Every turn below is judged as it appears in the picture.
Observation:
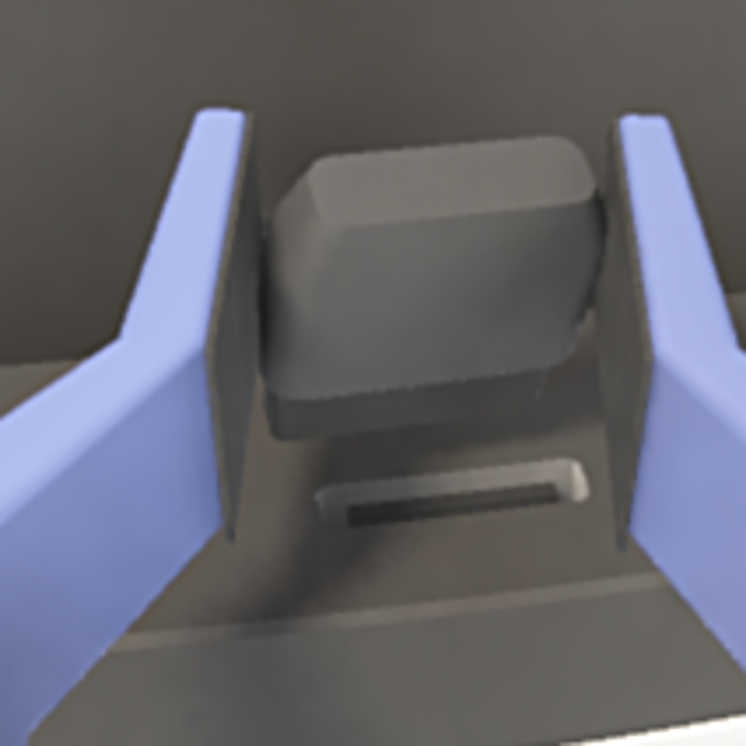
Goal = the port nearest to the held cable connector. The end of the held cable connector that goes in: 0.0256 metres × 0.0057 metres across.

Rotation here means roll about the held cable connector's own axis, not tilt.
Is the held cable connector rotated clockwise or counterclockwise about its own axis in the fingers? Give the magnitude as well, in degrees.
Counterclockwise, 15.7°

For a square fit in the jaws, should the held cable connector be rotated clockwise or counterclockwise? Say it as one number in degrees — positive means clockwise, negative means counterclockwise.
15.7
